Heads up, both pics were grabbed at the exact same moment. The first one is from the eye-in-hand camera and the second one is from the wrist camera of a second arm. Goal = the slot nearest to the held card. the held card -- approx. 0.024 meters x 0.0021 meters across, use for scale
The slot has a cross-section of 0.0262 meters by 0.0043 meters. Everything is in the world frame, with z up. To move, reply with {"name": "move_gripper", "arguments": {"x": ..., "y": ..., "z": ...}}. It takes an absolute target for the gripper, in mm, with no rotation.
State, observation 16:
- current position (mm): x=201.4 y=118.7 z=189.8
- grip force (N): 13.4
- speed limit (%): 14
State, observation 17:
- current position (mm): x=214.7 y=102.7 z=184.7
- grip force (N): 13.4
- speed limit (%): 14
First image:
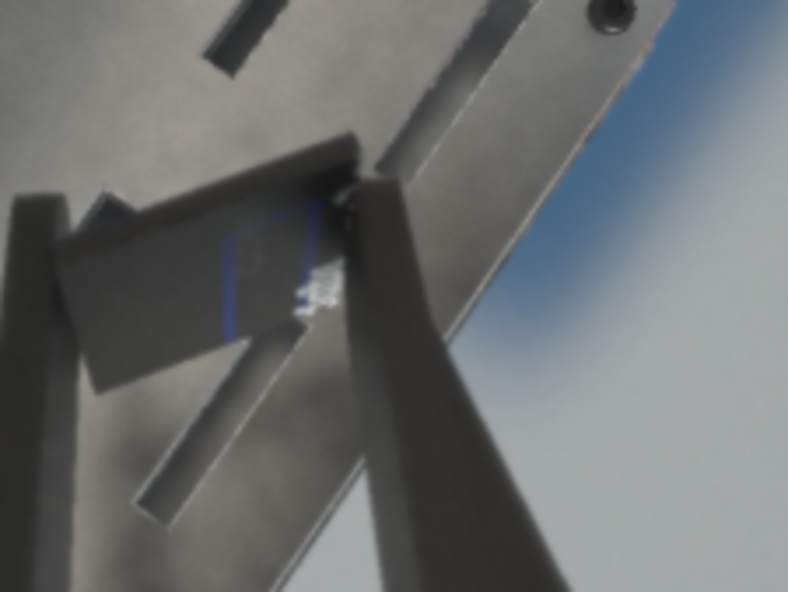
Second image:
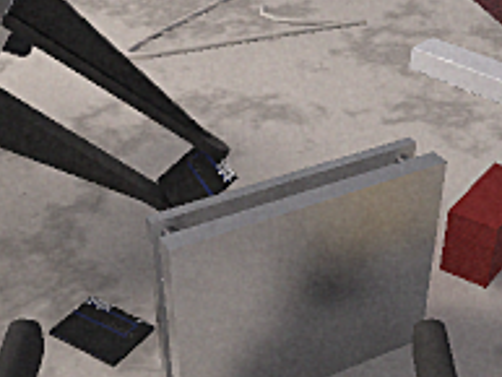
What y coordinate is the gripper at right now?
102.7

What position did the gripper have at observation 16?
x=201.4 y=118.7 z=189.8

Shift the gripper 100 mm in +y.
{"name": "move_gripper", "arguments": {"x": 214.7, "y": 202.7, "z": 184.7}}
